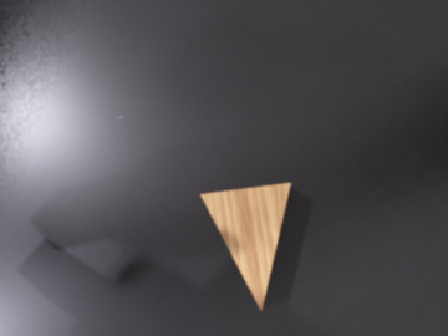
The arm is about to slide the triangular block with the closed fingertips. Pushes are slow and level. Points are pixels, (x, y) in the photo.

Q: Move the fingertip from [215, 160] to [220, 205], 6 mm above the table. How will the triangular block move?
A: It slides, and turns counterclockwise by about 30° (seen from above).
